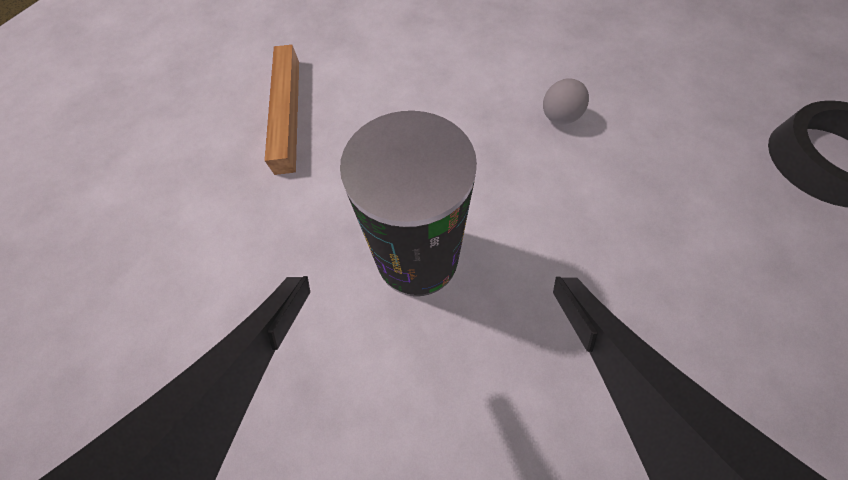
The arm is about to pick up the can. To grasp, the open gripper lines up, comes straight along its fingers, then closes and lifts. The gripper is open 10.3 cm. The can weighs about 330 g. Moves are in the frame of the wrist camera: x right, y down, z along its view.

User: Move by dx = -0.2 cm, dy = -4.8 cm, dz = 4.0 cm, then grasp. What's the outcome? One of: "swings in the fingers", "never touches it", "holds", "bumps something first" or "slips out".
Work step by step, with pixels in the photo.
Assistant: Open fingertips: (329, 186) and (520, 185)
Their height above the table: 10.1 cm
Way in: clear.
The fingers overlap it by 3.8 cm from their tips.
Width at the pads: 6.5 cm
Once gripped, the pads press on it about 5° from head-on.
Weight: about 330 g
Center of mass: (414, 221)
The pads can hold that.
Answer: holds

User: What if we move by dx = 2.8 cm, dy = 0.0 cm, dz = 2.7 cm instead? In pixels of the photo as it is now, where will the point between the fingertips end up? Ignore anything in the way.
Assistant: (484, 277)

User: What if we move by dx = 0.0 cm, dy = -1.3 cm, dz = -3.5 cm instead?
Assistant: (433, 257)
